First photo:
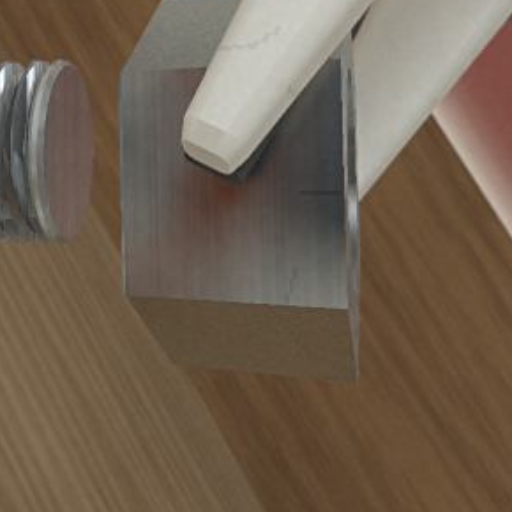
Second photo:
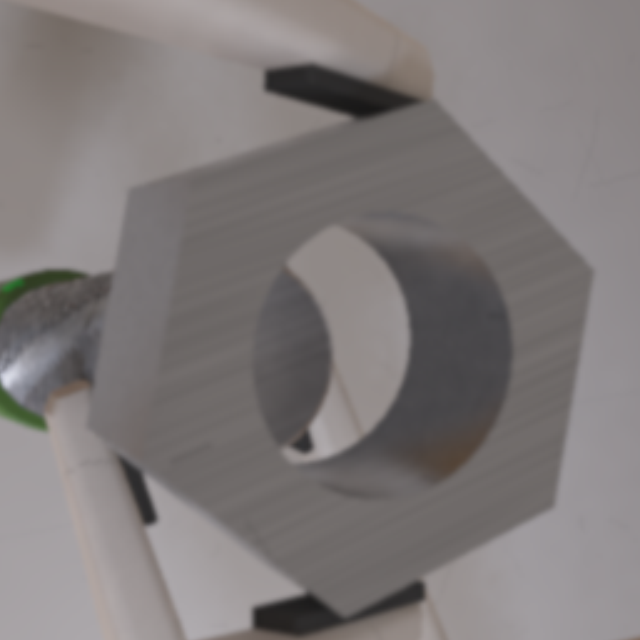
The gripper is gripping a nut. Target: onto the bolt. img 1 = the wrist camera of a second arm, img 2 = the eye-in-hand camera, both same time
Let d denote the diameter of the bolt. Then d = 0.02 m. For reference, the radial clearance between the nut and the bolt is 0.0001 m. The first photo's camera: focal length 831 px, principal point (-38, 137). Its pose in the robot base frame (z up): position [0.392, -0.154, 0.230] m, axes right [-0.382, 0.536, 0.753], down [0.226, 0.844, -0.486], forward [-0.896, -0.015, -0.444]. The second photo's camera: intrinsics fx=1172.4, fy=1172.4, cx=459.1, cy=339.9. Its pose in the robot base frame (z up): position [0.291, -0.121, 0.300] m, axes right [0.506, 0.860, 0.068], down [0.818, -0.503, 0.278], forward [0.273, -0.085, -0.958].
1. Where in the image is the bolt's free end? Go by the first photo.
(70, 152)

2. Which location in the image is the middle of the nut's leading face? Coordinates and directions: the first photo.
(165, 178)

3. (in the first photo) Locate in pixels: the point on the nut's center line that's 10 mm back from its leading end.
(271, 178)

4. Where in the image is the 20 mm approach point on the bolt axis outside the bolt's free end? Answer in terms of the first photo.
(275, 153)

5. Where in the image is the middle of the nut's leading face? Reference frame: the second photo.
(300, 341)

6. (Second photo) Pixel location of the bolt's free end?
(237, 358)

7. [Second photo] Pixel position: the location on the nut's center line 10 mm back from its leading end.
(349, 350)

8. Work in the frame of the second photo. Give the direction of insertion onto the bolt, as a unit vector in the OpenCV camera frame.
[-0.49, 0.00, 0.87]

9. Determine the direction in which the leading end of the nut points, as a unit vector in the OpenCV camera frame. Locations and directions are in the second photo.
[-0.49, -0.06, 0.87]

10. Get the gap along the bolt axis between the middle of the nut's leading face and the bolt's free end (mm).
9.7

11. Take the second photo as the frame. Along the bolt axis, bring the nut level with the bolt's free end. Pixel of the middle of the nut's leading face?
(260, 341)

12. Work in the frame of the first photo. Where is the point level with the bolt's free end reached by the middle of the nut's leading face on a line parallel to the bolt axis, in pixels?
(72, 176)

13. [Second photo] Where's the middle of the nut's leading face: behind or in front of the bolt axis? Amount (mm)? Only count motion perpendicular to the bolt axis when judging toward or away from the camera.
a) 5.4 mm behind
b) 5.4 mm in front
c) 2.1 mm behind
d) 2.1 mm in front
c

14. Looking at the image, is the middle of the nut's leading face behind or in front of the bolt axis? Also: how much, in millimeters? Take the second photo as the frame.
2.1 mm behind

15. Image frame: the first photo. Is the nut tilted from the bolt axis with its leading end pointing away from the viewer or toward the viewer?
away

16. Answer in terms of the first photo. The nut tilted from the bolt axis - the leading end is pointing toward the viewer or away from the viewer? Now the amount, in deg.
3° away

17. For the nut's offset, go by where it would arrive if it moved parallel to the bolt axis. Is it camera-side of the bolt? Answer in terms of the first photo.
No.

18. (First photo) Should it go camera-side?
Yes.
